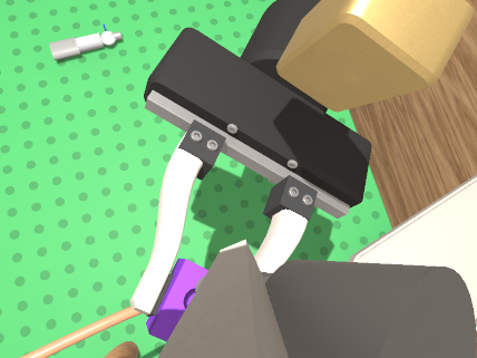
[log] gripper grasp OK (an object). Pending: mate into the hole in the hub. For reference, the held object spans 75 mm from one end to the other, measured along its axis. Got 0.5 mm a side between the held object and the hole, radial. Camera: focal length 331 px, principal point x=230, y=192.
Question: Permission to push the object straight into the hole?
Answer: Not yet. Shift the object 0.5 mm right and 6.0 mm down in the image. Then slide it straight in.

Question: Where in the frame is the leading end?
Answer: x=208, y=289

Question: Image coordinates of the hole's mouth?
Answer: x=196, y=301

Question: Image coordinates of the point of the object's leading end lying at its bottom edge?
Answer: x=208, y=303

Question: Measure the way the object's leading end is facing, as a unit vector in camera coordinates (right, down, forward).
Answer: [-0.31, 0.16, 0.94]

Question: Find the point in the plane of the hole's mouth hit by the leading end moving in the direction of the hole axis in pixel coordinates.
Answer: x=195, y=283
